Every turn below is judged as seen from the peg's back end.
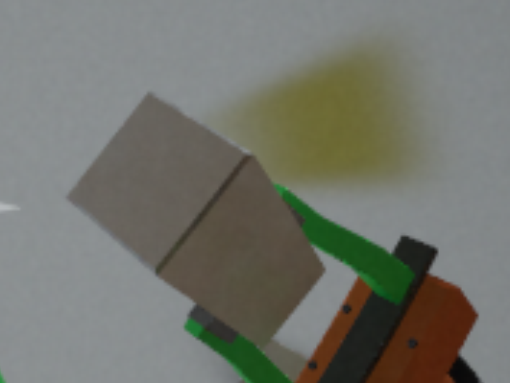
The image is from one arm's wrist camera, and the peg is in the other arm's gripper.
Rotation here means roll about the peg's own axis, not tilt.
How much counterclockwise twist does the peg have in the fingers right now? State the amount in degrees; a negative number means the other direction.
+8
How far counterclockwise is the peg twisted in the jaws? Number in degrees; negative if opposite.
+8
